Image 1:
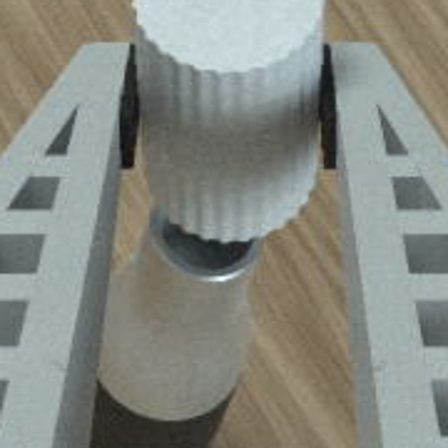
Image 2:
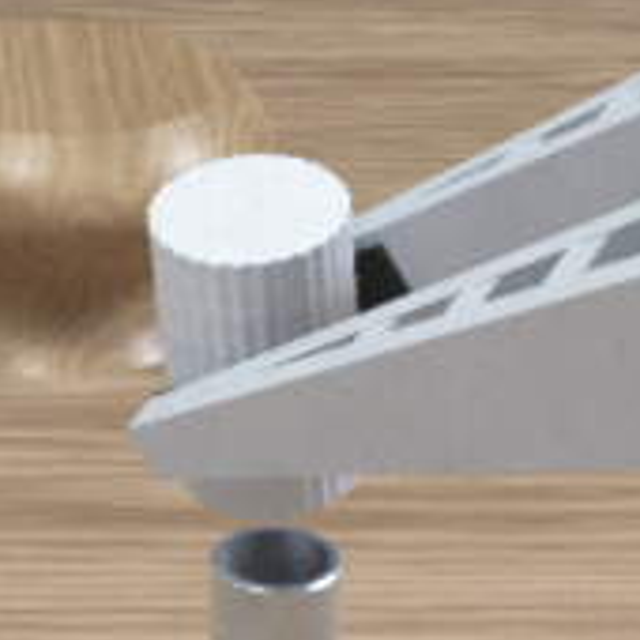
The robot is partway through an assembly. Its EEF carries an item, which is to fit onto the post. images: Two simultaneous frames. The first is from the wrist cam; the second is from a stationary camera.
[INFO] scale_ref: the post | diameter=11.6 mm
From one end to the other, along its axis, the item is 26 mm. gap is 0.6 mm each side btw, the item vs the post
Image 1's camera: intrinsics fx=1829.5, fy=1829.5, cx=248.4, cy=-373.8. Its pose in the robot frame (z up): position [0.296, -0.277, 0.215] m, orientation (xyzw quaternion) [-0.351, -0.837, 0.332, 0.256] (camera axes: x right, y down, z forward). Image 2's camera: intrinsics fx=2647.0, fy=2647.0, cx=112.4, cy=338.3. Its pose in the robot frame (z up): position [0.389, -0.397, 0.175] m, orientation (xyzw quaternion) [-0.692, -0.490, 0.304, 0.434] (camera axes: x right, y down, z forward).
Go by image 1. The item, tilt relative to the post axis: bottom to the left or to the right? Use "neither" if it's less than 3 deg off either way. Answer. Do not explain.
right

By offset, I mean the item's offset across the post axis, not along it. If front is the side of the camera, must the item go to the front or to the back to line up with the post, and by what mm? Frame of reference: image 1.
To the front, 1.2 mm.
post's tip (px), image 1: (207, 224)
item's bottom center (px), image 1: (230, 163)
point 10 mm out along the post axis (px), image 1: (226, 169)
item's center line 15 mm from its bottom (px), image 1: (229, 69)
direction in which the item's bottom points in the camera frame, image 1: [0.00, 0.75, 0.66]
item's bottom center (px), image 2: (270, 460)
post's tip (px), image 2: (276, 557)
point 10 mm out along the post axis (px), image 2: (280, 457)
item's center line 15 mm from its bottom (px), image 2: (258, 319)
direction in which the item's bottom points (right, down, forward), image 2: [0.10, 0.81, 0.58]
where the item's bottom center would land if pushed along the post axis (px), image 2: (267, 551)
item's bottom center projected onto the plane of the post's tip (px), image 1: (212, 214)

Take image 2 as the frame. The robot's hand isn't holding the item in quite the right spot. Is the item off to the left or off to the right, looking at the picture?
It's off to the left.
